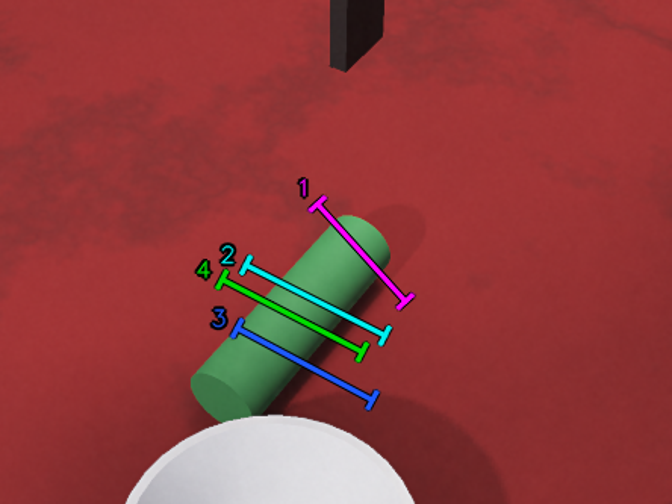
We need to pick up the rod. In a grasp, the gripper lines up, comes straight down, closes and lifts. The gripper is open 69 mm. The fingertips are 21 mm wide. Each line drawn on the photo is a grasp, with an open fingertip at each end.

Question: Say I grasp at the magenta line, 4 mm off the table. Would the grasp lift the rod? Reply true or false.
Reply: false
